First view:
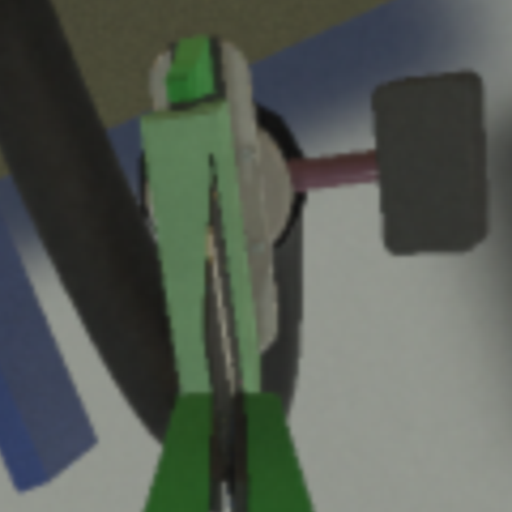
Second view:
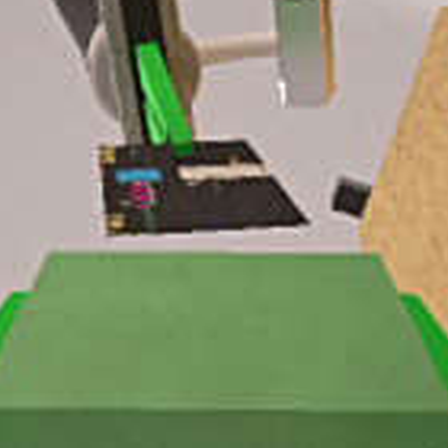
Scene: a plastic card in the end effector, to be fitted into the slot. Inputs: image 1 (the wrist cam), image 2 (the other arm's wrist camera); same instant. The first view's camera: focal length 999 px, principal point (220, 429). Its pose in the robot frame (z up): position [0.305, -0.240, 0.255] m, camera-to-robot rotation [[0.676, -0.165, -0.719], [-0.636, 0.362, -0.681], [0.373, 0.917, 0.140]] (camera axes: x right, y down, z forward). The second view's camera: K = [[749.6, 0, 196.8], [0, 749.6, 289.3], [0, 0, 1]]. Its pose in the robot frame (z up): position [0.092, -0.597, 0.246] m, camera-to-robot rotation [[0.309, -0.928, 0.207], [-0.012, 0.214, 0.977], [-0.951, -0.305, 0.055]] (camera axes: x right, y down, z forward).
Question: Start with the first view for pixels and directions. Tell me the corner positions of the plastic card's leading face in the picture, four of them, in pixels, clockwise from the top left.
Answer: (211, 179), (215, 179), (244, 390), (241, 390)
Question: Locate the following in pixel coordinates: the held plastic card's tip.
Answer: (229, 290)
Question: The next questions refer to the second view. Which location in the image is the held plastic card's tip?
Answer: (210, 230)
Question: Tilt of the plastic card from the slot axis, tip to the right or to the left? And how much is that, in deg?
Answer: Right, 9.4 degrees
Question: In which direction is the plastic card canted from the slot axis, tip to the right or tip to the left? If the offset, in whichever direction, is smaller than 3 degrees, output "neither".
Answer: Right
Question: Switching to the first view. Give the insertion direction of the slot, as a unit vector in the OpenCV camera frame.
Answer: [0.02, -0.33, 0.94]
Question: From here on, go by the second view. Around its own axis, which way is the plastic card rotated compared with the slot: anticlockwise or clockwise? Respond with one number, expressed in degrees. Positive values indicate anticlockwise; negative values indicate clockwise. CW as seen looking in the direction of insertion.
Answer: -0.1
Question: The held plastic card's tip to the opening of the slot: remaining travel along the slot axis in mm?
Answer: 20.3 mm
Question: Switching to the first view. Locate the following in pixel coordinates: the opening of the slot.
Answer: (226, 266)
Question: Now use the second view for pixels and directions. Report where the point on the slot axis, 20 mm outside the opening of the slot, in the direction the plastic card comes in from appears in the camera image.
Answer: (217, 233)
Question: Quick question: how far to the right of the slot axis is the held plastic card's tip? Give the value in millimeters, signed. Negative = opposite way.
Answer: -1.9
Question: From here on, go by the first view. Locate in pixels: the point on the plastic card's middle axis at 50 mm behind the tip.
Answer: (229, 388)
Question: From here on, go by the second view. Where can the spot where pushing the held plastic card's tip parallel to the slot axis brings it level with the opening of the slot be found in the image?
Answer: (209, 262)
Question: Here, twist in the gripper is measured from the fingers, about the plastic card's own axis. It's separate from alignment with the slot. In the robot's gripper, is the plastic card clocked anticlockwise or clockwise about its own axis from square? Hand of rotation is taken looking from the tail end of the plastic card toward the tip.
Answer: Anticlockwise
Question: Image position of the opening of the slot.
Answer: (217, 265)
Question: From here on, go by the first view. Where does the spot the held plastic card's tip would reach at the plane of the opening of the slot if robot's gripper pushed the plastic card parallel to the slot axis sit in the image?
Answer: (230, 273)
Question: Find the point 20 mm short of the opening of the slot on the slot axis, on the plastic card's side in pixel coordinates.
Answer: (224, 282)
